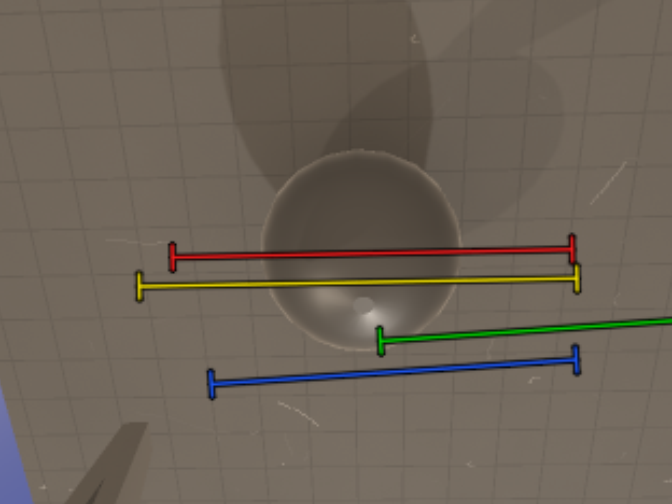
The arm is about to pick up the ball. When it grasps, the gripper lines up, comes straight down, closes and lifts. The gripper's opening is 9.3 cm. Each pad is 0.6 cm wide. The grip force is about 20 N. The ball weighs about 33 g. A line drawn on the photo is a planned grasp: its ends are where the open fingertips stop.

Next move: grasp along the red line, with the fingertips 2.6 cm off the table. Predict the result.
It's held firmly, and lifts cleanly.
